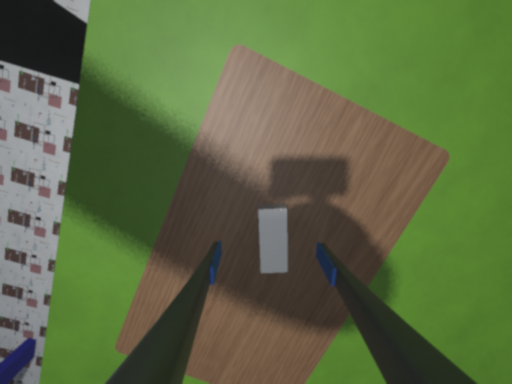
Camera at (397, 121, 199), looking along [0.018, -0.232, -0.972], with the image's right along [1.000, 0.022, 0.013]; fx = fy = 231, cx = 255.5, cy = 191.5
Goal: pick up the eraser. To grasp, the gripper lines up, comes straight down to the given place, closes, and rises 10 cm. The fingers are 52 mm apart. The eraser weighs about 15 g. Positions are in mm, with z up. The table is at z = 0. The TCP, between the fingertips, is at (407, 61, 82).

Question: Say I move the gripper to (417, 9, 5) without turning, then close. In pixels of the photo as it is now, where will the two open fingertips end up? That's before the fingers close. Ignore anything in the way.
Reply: (244, 259) and (300, 260)

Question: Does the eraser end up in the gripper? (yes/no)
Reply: yes
